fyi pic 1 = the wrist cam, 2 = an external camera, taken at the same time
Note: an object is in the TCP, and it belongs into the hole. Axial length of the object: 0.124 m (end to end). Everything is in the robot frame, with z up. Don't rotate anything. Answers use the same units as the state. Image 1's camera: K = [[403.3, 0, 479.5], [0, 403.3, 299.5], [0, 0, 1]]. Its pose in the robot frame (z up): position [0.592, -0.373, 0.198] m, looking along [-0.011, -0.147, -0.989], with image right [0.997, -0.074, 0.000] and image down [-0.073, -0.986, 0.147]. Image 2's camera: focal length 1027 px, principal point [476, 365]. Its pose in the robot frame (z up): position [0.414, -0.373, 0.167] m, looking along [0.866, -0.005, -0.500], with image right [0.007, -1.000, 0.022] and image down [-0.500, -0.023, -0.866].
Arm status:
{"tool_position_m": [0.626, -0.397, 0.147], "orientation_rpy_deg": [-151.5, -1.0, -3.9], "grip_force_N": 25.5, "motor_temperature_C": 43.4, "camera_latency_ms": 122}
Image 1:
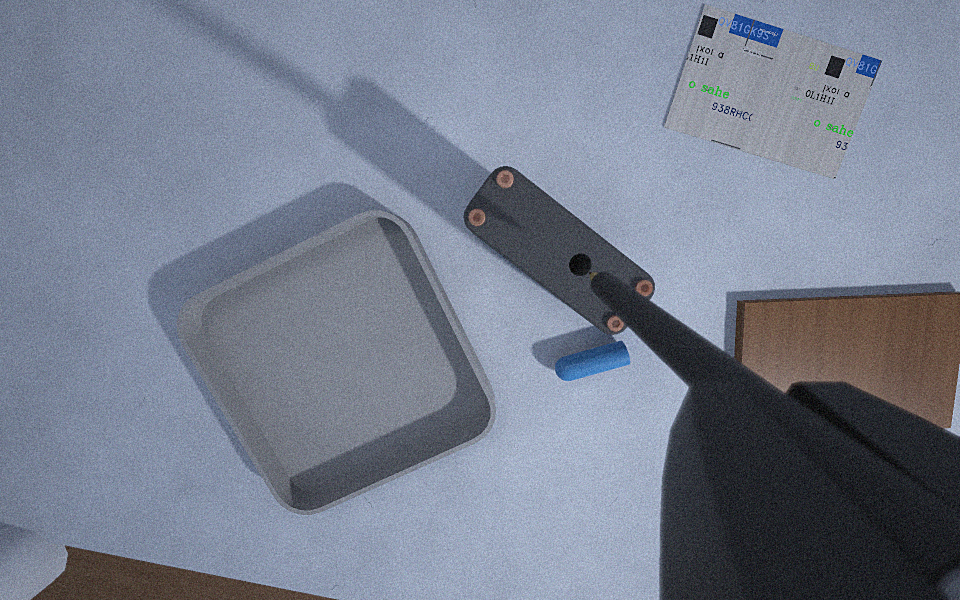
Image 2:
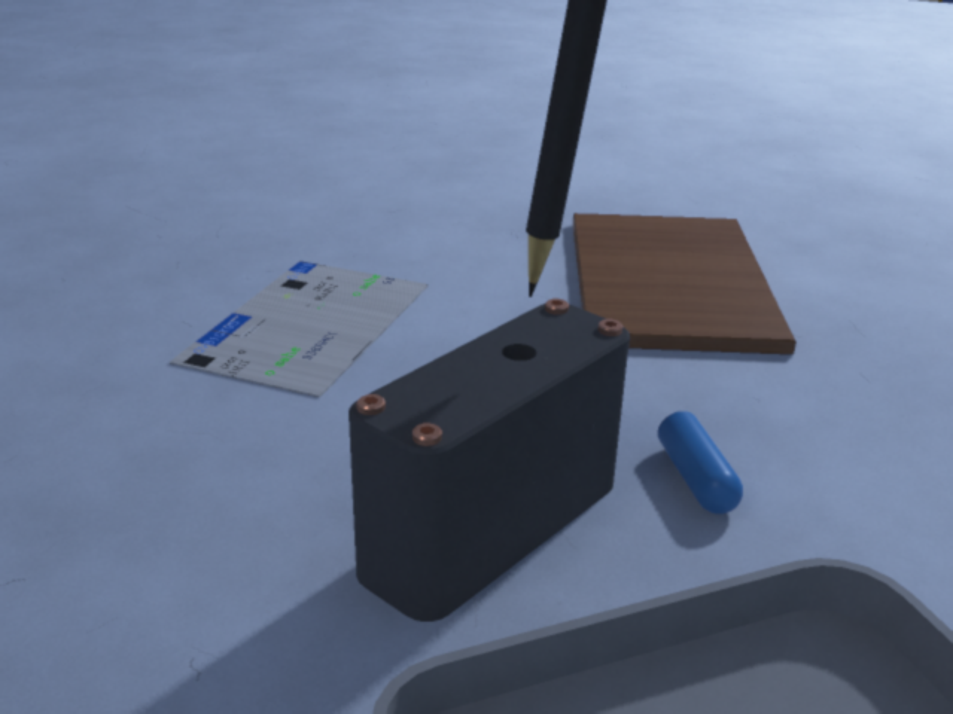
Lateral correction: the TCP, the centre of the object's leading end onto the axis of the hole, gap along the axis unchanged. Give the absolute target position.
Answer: [0.626, -0.395, 0.147]
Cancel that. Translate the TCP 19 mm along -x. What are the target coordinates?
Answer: [0.607, -0.397, 0.147]
